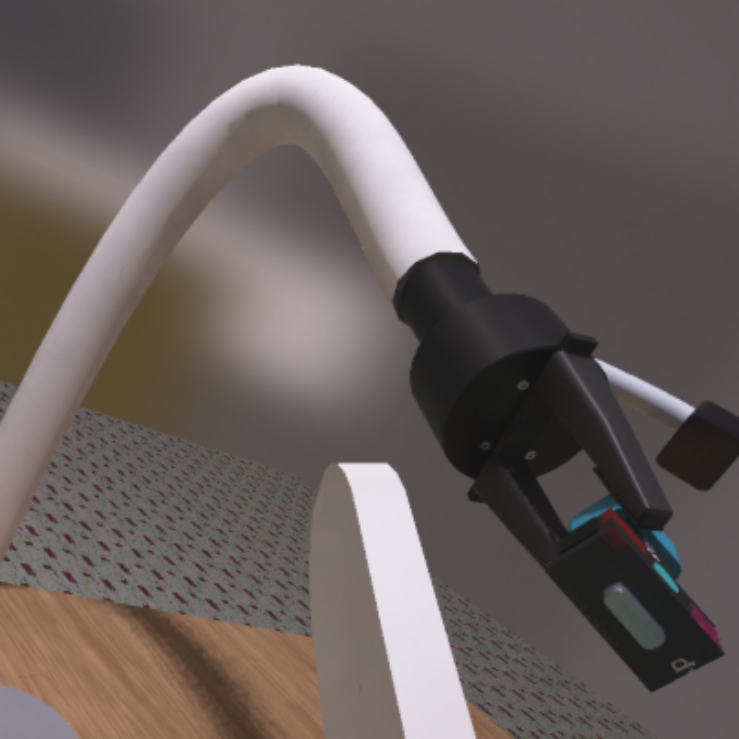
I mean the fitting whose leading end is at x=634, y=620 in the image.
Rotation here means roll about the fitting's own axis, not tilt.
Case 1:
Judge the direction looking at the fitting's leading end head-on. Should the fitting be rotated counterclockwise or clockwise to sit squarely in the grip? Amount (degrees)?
23.3 deg counterclockwise
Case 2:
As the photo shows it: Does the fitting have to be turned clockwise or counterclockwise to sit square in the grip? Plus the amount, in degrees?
23.3 deg counterclockwise
